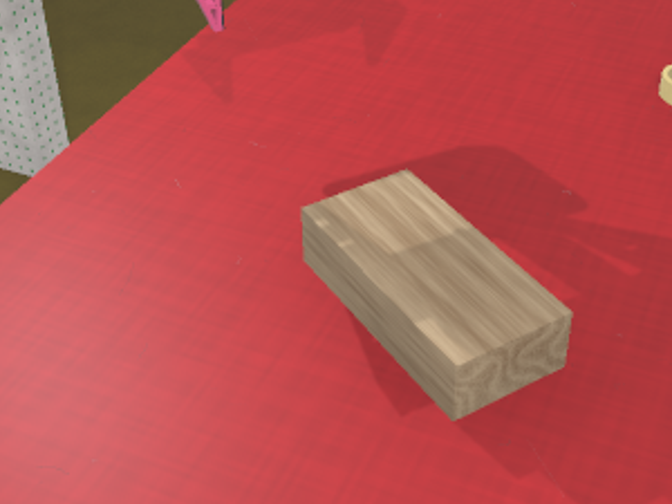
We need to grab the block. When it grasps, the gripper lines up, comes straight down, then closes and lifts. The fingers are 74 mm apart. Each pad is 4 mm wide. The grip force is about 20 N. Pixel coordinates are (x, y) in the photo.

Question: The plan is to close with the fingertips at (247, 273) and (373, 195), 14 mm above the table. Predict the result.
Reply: A finger catches its edge, and pushes it aside.
